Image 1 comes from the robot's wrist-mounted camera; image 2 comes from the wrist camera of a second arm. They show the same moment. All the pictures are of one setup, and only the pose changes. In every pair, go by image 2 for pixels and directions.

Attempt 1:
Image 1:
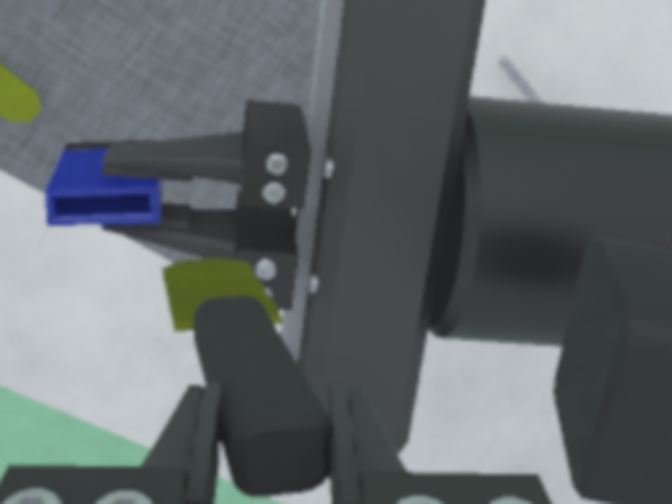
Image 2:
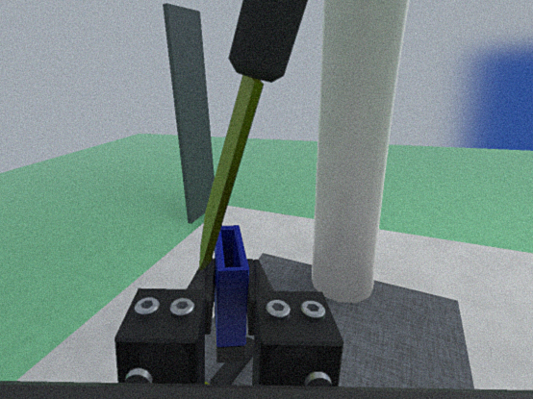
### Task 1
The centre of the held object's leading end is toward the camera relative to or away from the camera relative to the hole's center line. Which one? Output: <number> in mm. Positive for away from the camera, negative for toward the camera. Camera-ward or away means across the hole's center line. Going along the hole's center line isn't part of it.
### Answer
-26.7
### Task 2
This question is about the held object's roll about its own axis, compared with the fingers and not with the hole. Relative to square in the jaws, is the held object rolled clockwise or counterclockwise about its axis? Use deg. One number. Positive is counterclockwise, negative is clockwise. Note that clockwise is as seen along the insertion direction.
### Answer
2
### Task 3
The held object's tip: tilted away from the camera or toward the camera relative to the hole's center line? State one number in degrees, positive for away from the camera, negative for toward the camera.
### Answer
5
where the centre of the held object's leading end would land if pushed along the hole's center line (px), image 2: (201, 295)
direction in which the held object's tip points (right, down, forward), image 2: [-0.26, 0.90, 0.34]

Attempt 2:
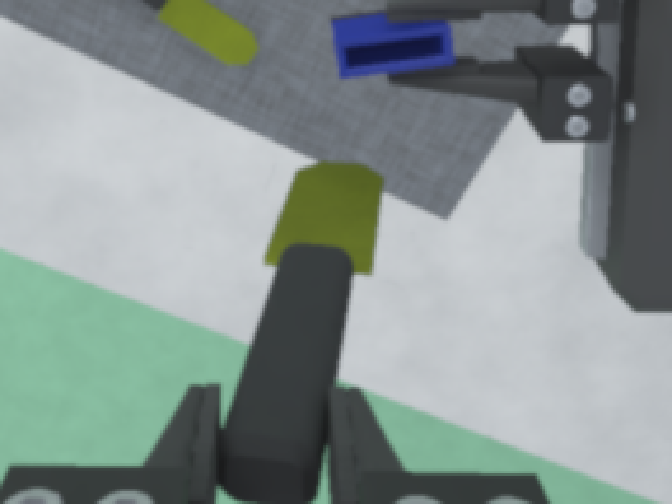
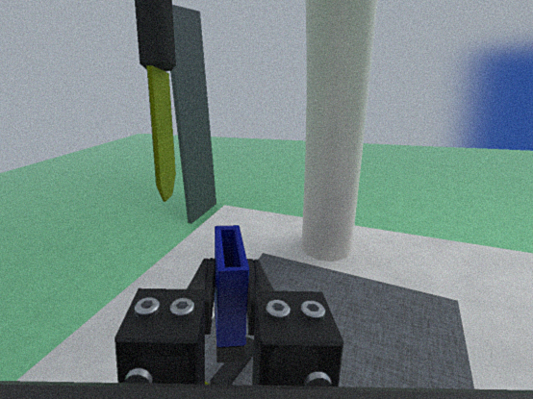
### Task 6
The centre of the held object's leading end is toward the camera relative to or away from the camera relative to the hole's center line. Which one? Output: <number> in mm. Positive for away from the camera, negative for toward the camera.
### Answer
17.7
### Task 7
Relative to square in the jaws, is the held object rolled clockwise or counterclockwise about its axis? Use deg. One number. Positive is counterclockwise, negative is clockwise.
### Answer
0
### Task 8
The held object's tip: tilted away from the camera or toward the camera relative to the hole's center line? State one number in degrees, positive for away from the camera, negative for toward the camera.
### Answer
-8
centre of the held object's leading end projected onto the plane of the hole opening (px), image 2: (169, 224)
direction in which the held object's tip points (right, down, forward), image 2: [0.04, 0.99, 0.14]

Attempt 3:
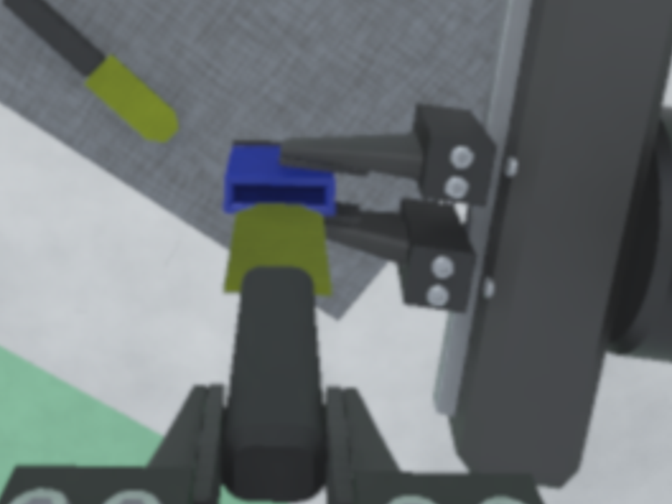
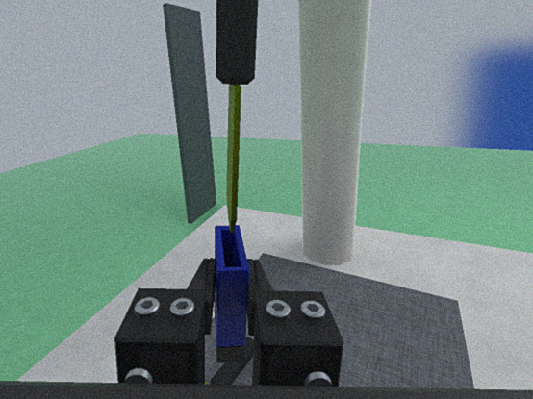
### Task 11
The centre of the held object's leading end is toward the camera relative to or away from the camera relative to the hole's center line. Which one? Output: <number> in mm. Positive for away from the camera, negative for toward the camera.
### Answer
0.0
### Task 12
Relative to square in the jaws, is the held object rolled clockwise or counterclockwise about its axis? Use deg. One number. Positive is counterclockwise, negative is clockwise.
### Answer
0
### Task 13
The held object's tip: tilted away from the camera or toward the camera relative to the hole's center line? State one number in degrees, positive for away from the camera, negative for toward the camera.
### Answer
0
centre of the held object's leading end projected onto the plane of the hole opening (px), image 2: (230, 245)
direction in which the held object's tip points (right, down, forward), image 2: [-0.03, 0.96, 0.28]

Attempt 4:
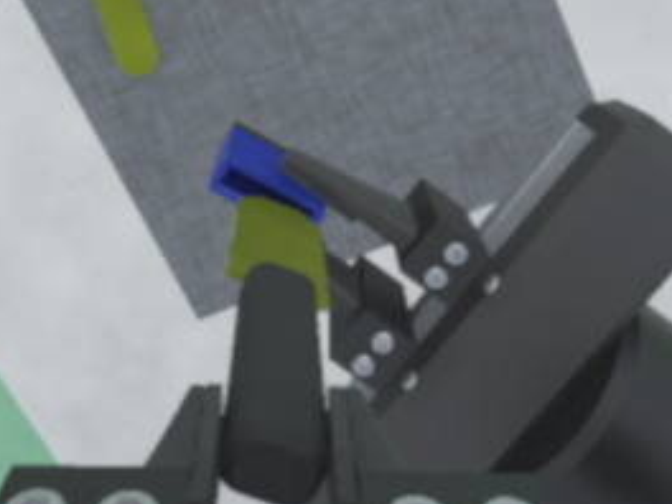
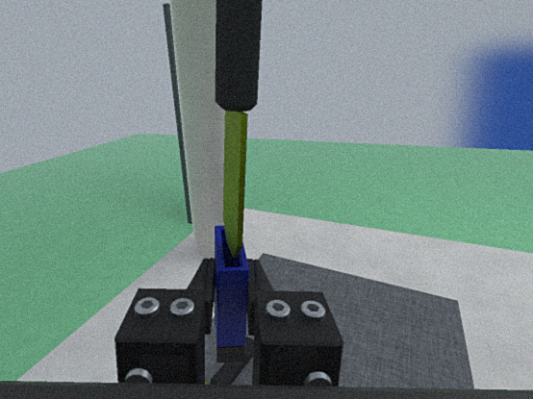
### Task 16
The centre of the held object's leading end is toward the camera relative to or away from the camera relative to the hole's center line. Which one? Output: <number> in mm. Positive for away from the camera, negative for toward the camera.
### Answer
-3.4
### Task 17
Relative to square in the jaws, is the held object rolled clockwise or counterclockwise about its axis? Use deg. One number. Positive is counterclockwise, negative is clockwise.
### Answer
-21
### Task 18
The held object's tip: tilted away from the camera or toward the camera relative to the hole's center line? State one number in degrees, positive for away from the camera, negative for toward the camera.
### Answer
0
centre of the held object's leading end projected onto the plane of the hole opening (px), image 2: (231, 250)
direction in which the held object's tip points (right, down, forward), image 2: [-0.03, 0.96, 0.28]
